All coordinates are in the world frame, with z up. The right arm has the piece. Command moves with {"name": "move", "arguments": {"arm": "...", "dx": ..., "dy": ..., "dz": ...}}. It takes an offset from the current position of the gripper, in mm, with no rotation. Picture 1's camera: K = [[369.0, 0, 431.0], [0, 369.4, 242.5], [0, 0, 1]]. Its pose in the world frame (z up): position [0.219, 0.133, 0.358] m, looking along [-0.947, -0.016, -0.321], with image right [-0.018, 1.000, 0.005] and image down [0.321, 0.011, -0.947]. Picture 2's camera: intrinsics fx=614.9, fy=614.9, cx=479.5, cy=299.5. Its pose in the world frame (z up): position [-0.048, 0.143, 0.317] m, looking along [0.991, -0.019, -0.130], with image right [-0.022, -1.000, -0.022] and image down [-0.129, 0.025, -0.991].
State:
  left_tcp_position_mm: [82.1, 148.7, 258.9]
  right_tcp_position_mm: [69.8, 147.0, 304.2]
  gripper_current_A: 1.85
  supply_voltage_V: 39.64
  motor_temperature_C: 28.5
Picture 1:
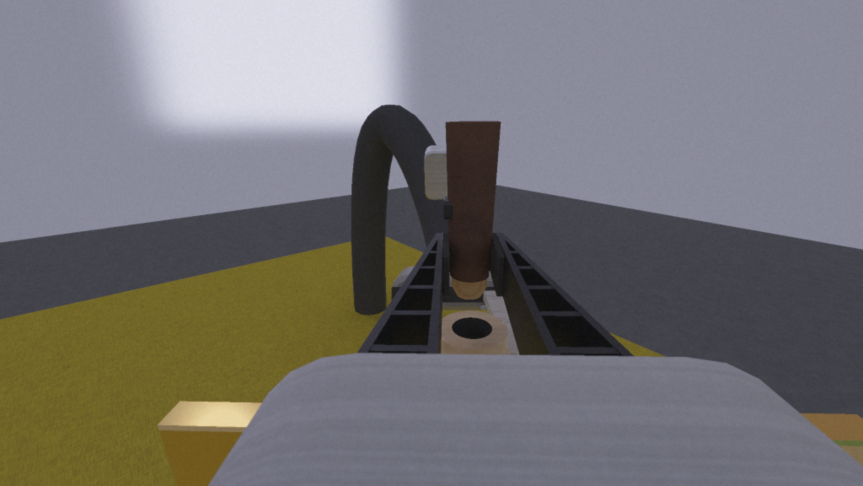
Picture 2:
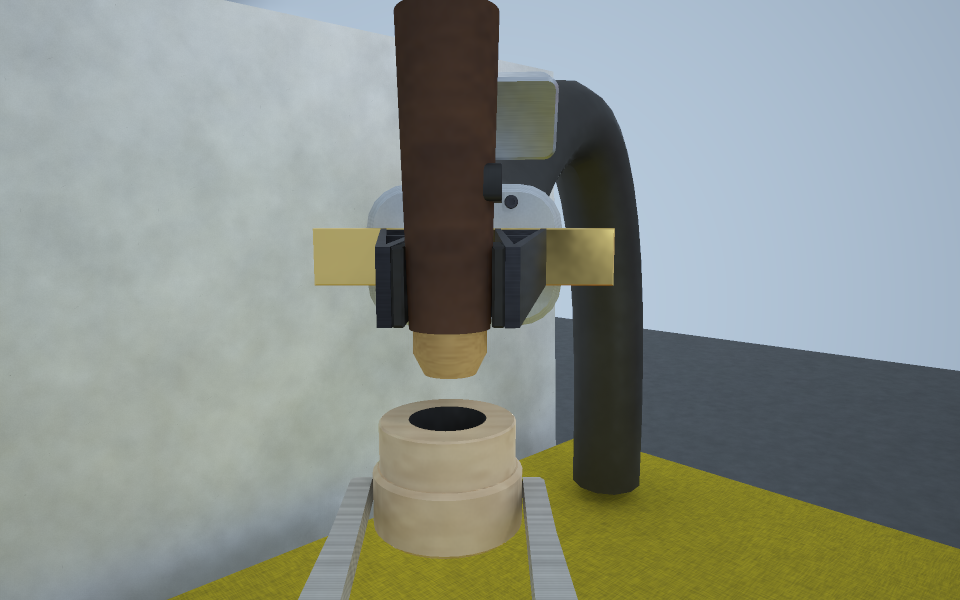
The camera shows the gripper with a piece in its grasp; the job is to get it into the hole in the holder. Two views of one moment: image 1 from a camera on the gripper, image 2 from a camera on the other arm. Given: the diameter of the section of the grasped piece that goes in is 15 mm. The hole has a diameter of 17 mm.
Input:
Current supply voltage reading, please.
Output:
39.64 V
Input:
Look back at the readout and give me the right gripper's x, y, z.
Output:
[69.8, 147.0, 304.2]
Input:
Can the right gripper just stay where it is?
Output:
{"name": "move", "arguments": {"arm": "right", "dx": 0.0, "dy": 0.0, "dz": 0.0}}
